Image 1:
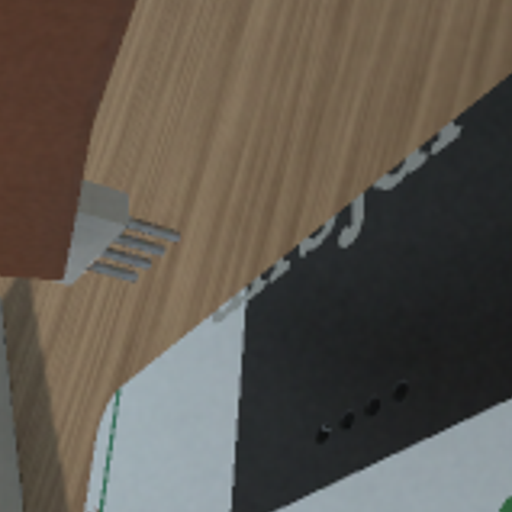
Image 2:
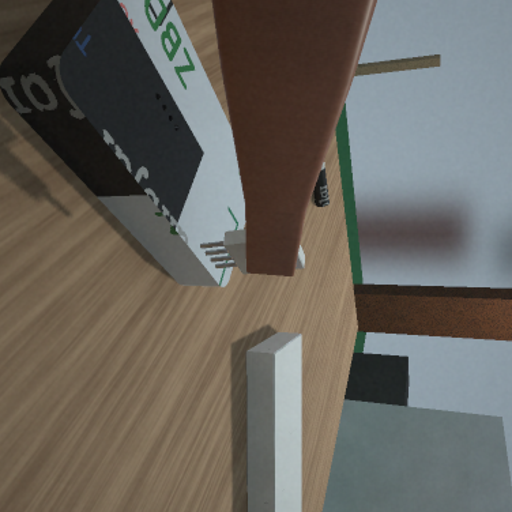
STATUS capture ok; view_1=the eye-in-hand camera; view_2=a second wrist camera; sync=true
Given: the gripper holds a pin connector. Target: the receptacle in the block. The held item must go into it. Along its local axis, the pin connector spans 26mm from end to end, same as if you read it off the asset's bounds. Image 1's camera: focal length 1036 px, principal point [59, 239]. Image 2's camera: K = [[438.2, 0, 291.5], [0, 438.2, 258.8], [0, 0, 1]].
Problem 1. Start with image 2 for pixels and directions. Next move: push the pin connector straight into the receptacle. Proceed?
Not yet. Swing the pin connector's rear end 6° down in the image and 5° towards the camera, pivoting on its tip. Move the pin connector 39.4 mm up in the image and 0.9 mm towards the camera. Then guide it straight in.
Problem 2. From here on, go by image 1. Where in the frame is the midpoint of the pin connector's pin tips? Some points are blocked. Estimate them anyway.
[156, 257]
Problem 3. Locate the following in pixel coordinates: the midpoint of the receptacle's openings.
[358, 413]
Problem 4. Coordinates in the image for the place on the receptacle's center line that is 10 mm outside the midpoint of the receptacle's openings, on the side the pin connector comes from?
[260, 375]
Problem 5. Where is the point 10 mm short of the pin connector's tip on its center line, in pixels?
[81, 236]
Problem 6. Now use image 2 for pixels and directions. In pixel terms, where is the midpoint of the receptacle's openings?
[167, 112]
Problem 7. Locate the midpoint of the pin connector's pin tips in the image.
[208, 256]
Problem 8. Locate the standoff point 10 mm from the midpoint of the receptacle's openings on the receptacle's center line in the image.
[200, 109]
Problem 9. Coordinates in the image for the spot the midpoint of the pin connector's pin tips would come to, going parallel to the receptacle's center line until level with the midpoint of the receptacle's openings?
[182, 256]
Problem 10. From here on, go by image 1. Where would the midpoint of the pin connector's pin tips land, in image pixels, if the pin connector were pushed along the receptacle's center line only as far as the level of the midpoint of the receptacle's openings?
[217, 282]
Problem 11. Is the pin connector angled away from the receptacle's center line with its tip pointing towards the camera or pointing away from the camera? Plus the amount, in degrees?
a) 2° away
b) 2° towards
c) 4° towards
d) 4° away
d
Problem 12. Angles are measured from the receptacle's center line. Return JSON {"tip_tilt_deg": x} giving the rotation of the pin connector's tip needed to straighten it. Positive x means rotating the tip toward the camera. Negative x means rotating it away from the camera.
{"tip_tilt_deg": 4}
